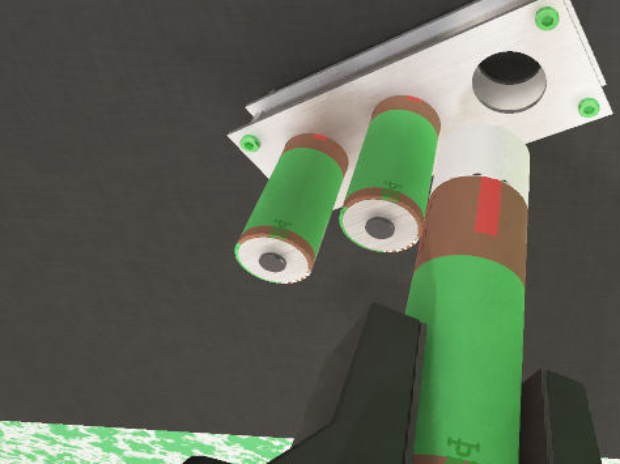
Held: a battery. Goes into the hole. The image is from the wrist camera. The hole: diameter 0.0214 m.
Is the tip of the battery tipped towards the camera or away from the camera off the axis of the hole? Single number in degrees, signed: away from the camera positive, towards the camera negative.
-4
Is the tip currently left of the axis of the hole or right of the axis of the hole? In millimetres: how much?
5.5 mm left
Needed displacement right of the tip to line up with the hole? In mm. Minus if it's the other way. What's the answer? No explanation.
5.5
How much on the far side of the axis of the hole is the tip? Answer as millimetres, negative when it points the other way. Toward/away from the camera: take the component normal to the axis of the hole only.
-3.9
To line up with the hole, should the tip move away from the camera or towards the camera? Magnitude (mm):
3.9 mm away
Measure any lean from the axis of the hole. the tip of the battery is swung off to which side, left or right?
right
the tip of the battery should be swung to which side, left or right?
left
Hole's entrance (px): (509, 83)
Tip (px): (484, 156)
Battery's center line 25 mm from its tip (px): (473, 244)
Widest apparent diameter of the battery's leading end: 90 px
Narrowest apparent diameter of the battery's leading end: 64 px
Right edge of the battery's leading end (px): (529, 160)
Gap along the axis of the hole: 36.8 mm
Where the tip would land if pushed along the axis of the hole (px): (490, 71)
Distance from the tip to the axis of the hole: 6.8 mm
